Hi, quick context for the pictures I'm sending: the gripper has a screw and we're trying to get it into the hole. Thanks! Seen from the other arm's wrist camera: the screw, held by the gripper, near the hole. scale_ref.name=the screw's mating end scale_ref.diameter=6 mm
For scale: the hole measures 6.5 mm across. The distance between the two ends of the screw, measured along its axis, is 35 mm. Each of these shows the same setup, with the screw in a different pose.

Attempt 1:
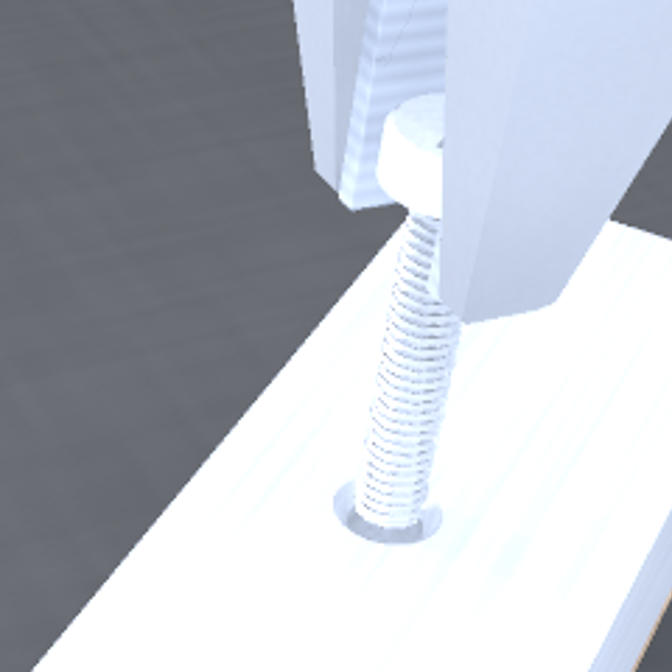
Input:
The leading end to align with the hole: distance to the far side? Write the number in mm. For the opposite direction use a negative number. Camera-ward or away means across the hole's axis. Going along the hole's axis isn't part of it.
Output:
0

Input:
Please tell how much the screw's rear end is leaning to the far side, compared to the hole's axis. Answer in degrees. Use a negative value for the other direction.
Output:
-0.1
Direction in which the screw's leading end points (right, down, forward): [-0.12, 0.72, 0.68]
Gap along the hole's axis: 0 mm

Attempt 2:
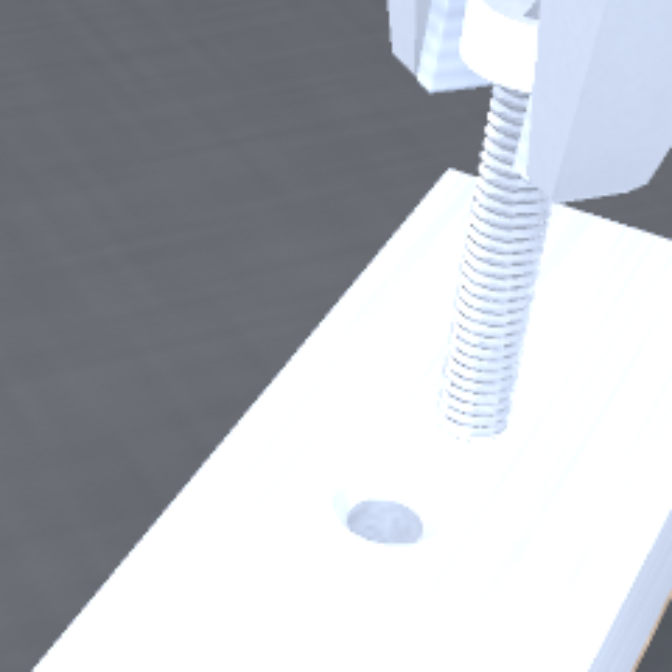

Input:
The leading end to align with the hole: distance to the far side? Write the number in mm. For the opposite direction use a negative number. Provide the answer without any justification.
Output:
0

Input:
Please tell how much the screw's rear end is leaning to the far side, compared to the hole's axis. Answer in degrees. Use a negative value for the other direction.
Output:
1.9
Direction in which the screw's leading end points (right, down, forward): [-0.10, 0.75, 0.65]
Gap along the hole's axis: 10 mm

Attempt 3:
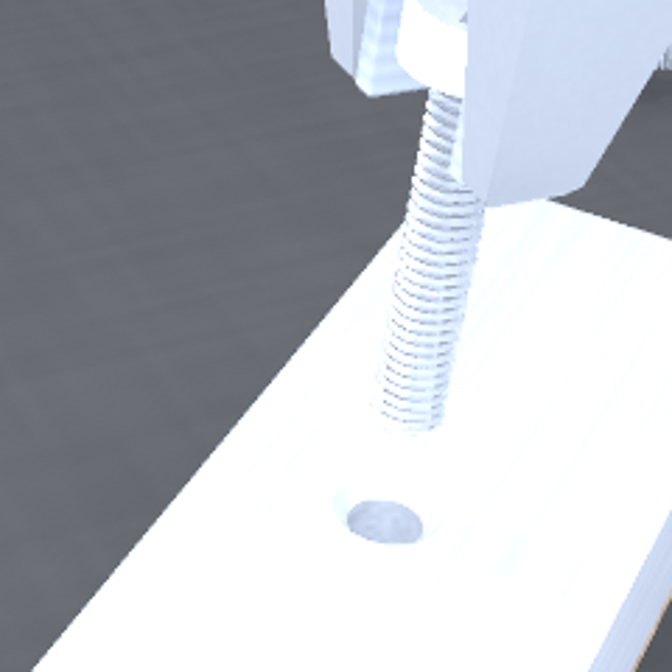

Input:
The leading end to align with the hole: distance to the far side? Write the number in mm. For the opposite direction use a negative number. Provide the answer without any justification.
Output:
0

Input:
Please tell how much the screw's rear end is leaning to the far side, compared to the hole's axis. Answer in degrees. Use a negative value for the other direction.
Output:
0.0
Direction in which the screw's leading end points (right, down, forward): [-0.12, 0.72, 0.68]
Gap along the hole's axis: 10 mm

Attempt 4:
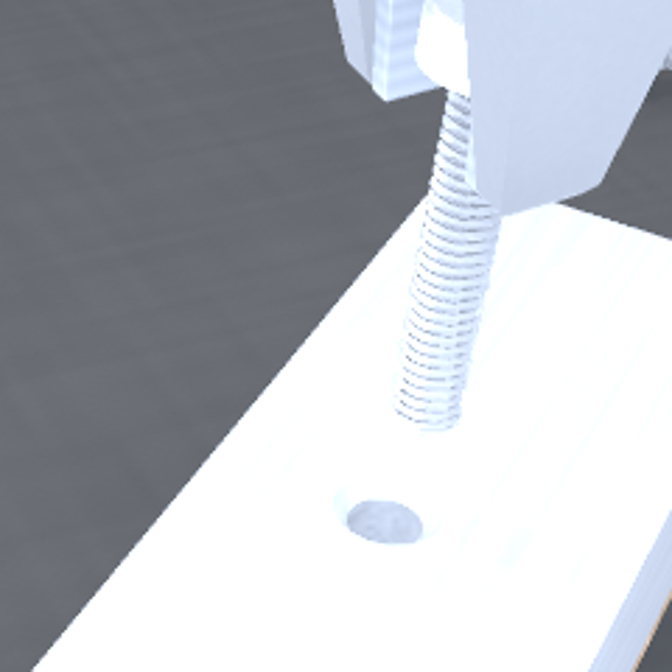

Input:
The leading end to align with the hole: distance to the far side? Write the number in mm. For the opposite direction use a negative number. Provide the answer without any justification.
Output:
-1

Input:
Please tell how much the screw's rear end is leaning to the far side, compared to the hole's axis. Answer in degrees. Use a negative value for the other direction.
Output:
0.0
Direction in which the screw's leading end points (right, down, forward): [-0.12, 0.72, 0.68]
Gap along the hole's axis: 9 mm

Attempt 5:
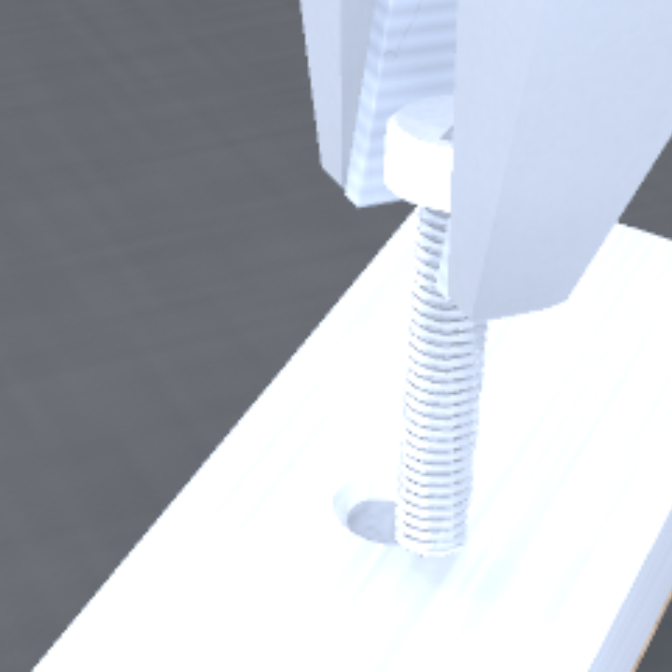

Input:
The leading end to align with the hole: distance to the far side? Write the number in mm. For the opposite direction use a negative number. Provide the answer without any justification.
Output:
5

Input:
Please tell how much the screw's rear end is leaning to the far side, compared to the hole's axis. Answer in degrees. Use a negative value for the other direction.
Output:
5.4
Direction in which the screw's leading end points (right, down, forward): [-0.03, 0.80, 0.60]
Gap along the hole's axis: 2 mm

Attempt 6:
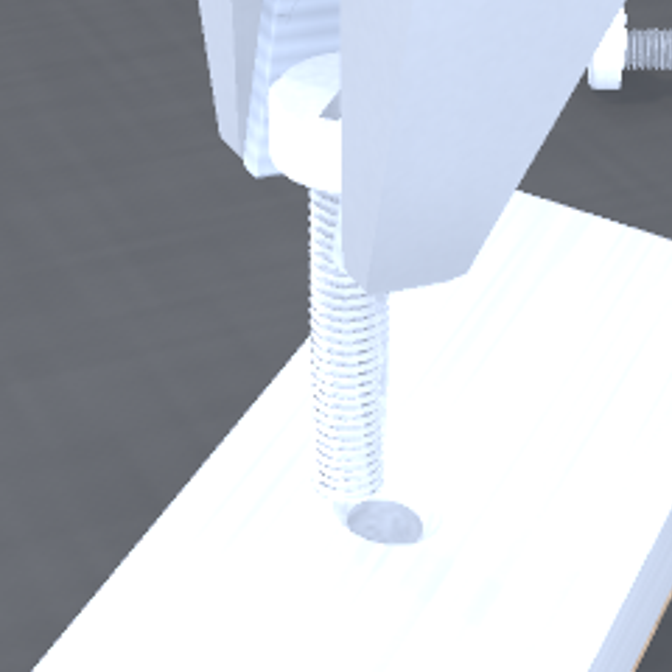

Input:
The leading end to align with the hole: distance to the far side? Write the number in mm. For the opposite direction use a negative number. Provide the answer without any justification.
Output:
5

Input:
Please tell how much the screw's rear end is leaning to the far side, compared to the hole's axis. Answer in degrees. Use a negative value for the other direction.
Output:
-4.8
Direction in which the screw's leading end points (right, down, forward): [0.02, 0.68, 0.73]
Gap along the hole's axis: 6 mm

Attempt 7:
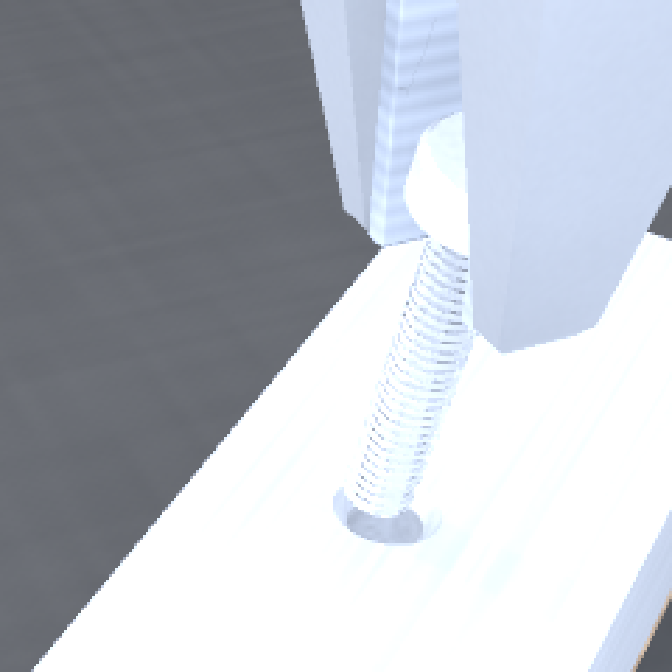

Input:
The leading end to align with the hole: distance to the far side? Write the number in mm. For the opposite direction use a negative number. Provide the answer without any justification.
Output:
1

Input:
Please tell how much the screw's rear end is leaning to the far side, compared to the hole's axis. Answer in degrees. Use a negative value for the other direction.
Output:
-9.1
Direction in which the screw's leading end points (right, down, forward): [-0.20, 0.59, 0.78]
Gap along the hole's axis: 2 mm

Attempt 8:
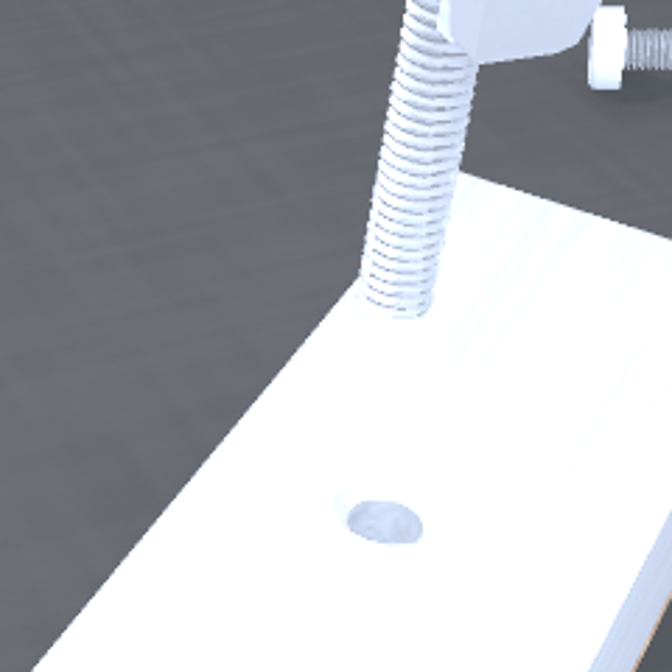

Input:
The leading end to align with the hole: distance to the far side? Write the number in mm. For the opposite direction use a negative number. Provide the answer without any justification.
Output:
1

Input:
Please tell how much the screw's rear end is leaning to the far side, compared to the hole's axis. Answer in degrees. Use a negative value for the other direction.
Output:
0.0
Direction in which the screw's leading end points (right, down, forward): [-0.12, 0.72, 0.68]
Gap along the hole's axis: 20 mm
